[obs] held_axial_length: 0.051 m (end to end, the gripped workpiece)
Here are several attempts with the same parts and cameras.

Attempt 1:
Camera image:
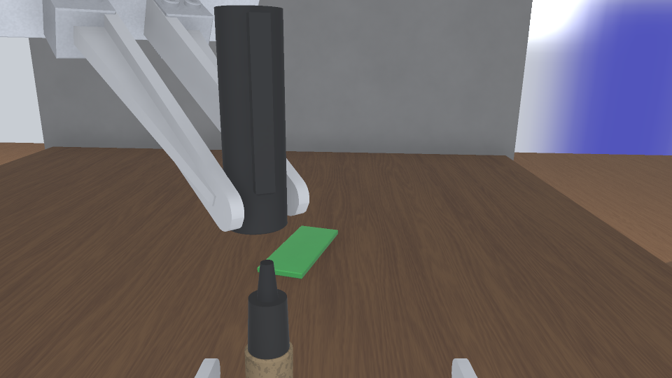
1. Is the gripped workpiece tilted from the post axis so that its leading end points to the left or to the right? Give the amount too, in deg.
right, 1°

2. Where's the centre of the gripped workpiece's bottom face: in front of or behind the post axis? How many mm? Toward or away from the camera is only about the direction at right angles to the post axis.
in front, 2.8 mm

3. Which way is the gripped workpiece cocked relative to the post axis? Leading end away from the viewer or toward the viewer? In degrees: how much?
toward, 1°

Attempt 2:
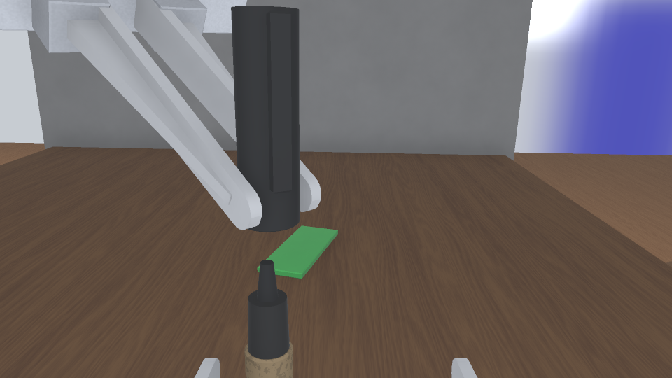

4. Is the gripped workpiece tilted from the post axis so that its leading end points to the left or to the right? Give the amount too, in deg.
0°

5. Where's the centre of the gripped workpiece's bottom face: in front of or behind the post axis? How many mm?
in front, 1.3 mm

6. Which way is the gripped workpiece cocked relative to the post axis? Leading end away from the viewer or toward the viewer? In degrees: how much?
0°
